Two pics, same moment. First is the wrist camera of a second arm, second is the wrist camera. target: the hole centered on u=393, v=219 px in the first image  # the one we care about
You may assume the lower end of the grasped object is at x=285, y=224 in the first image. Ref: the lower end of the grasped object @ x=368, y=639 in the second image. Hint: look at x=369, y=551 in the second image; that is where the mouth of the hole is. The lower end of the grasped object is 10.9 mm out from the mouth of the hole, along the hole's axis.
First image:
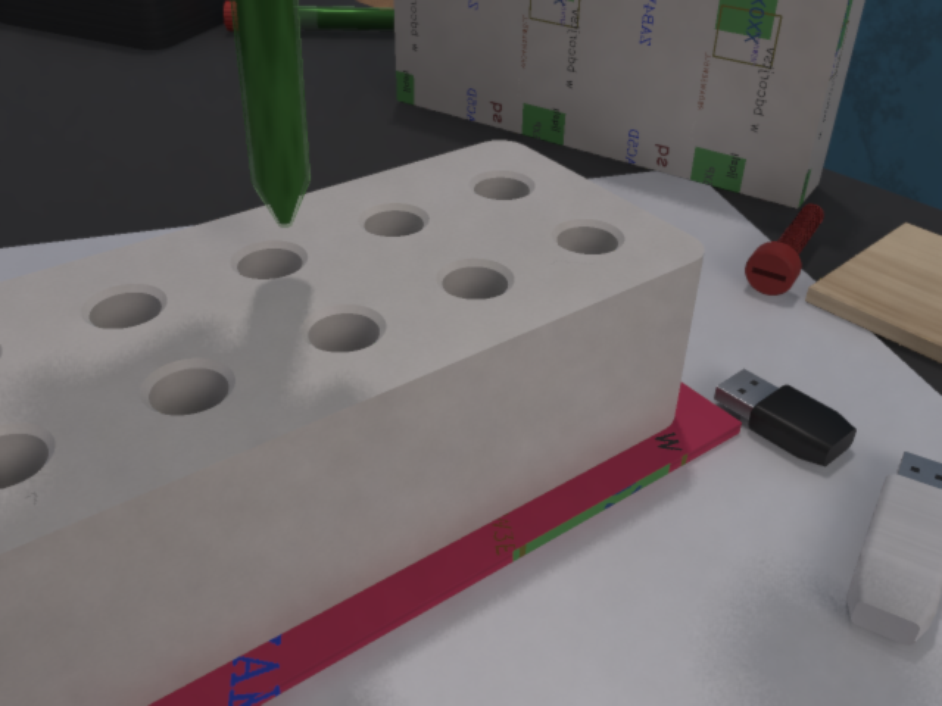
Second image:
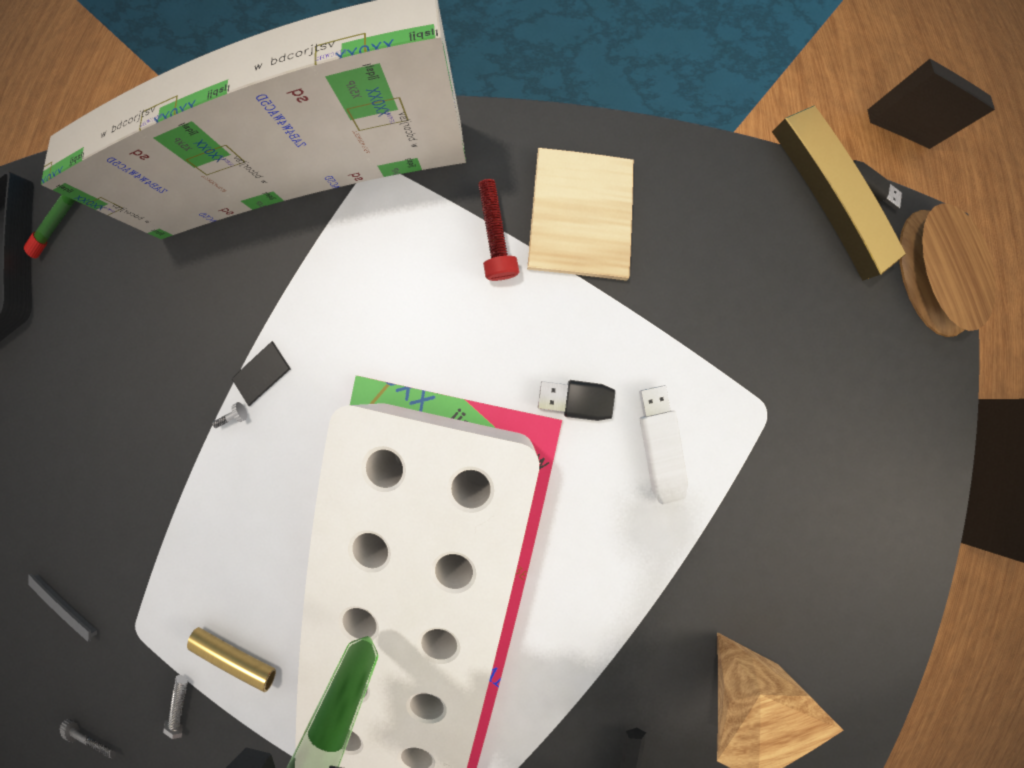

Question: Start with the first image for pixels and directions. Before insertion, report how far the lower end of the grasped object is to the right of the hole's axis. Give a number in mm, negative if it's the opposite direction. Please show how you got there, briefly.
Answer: Tip at x=285, y=224, hole at x=393, y=219
Gap along the axis ≈ 10.9 mm
Pushed straight in, it lands at x=290, y=270
Its miss has a component of 106.7 px to the left
Scale that way ≈ 4.57 px/mm
Offset = 106.7 / 4.57 = 23.3 mm
Final answer: -23.3

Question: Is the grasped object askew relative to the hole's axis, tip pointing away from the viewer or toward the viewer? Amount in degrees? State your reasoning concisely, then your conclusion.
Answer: Tip at x=285, y=224
30 mm back along its center line: x=272, y=84
If it were straight, that would be at x=268, y=80
The difference has a component of 3.6 px toward the viewer
At about 1.93 px/mm, that's 3.6 / 1.93 = 1.9 mm
Its rear end leans asin(1.9 / 30) = 4° that way, so its tip points away from the viewer
Final answer: Away, 4 degrees

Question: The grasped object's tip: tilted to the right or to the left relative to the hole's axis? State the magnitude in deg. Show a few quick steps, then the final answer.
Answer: Tip at x=285, y=224
30 mm back along its center line: x=272, y=84
If it were straight, that would be at x=268, y=80
The difference has a component of 3.6 px to the right
At about 5.51 px/mm, that's 3.6 / 5.51 = 0.7 mm
Its rear end leans asin(0.7 / 30) = 1° that way, so its tip points to the left
Final answer: Left, 1 degree

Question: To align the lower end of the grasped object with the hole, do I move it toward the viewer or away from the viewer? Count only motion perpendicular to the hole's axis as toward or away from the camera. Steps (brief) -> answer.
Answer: The first image: tip at x=285, y=224, hole at x=393, y=219
The second image: tip at x=368, y=639, hole at x=369, y=551
Let g be the gap along the axis, d the offset away from the first image's camera, and s the offset to the right in the first image
s ≈ -23.4 mm
In the first image it looks -0.4 mm out along the axis: 0.88 g + 0.47 d + 0.03 s = -0.4
In the second image it looks 21.0 mm across the axis (right is positive): -1.0 d - 0.04 s = 21.0
Solving: g = 11.1 mm, d = -20.1 mm
Final answer: Away
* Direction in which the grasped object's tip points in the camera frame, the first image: [-0.04, 0.77, 0.63]
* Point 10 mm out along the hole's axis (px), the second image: x=361, y=560
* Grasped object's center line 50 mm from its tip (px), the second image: x=332, y=722
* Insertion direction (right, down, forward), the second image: [0.00, 0.02, 1.00]
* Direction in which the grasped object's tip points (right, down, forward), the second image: [-0.06, 0.00, 1.00]
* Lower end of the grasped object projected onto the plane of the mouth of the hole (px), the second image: x=375, y=626
